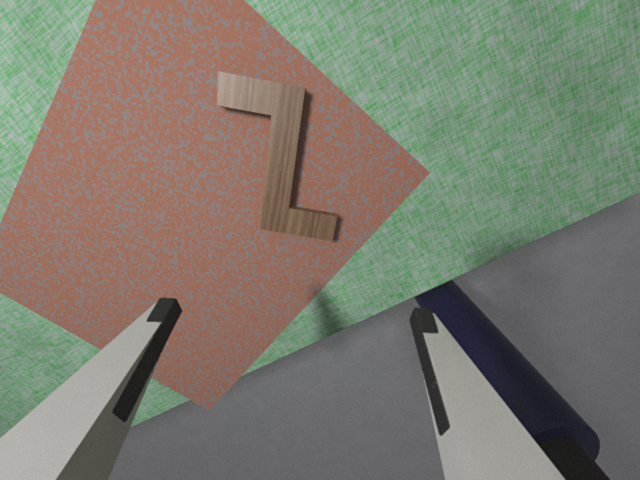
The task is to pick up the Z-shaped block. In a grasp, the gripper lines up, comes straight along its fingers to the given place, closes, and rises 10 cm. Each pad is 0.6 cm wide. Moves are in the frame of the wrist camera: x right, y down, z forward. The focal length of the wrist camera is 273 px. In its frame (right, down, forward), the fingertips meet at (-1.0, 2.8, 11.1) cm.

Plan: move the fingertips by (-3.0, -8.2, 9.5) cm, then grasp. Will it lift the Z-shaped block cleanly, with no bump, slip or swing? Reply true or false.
true
